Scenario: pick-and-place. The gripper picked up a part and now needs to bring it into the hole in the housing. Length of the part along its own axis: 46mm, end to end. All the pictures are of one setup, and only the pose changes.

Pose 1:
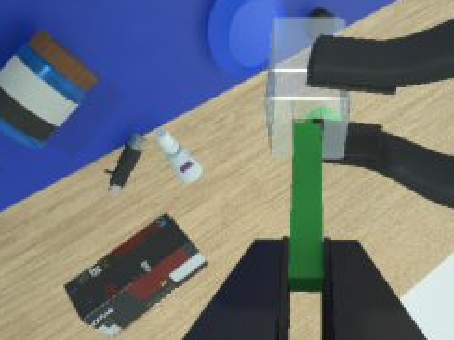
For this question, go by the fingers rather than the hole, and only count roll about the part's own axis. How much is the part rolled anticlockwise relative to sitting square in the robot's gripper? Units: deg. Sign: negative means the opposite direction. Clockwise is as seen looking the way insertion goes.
0.0

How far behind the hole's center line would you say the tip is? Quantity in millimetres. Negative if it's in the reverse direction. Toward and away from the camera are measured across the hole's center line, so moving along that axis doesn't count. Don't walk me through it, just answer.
0.0

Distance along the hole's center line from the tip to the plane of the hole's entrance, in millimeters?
0.7 mm

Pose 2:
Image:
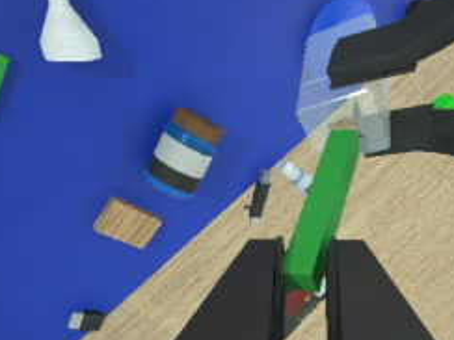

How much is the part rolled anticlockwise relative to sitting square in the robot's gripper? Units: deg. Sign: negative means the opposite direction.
15.1

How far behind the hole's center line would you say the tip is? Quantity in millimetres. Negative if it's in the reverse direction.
-1.8

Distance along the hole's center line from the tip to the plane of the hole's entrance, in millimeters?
5.5 mm

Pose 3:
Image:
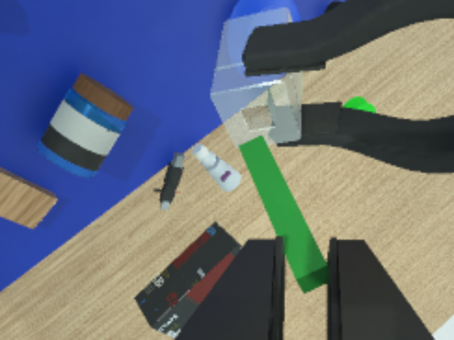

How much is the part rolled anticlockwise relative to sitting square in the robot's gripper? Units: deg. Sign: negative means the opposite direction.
14.8

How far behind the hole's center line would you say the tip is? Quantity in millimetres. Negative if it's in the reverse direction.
0.0

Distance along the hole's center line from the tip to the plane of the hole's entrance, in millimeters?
12.6 mm

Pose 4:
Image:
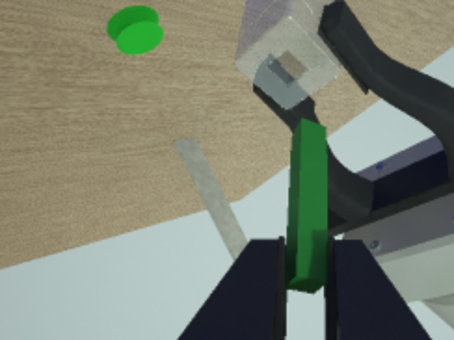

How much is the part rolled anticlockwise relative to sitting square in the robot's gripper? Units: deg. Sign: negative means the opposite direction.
-23.5

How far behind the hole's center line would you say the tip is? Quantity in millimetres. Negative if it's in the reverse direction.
6.2

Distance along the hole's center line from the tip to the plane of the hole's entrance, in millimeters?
16.2 mm

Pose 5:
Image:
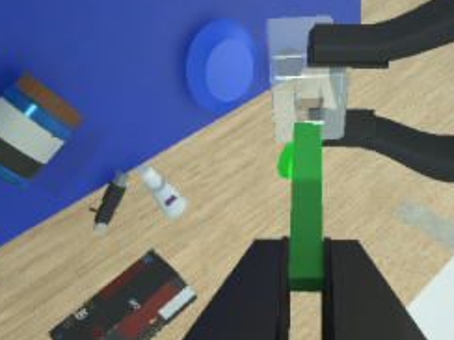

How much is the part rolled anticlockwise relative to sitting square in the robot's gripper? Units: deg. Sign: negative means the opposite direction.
0.0

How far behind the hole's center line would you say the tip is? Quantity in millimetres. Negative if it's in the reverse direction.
-1.8

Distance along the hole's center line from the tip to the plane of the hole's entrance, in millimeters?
12.5 mm

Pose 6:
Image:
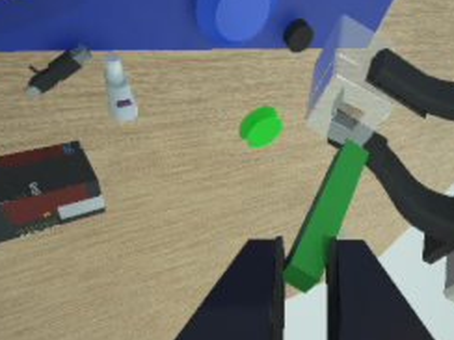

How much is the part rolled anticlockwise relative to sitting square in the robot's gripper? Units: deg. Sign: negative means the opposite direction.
-26.7

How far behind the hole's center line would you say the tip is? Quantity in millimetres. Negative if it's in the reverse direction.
-4.3

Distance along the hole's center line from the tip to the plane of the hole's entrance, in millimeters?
22.0 mm

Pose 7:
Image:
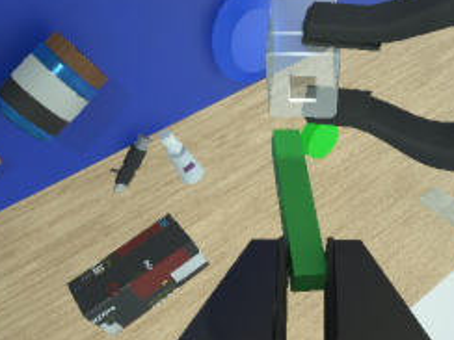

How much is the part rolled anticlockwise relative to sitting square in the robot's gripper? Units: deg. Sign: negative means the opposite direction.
-7.1

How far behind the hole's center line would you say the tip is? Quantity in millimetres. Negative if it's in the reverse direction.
1.3

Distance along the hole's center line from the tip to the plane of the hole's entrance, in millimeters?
22.2 mm

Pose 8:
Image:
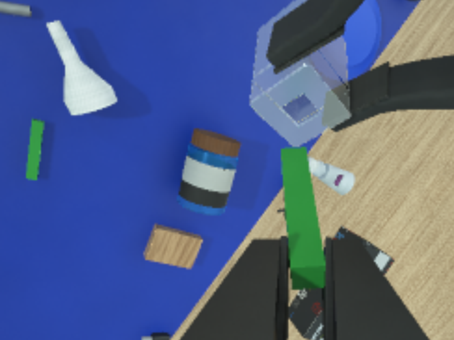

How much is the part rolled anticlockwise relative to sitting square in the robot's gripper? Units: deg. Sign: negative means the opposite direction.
0.7

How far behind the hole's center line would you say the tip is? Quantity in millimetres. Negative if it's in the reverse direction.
7.8

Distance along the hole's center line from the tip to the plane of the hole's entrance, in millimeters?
11.5 mm
